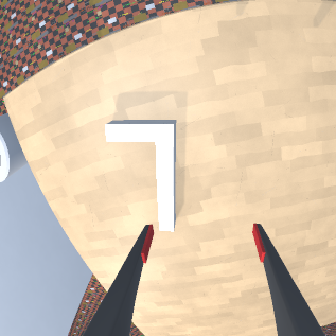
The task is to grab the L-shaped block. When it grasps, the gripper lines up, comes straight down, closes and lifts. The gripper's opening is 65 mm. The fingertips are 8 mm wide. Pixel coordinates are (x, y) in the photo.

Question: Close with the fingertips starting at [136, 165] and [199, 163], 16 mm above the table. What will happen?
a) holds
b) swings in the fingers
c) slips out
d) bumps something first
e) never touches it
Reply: a
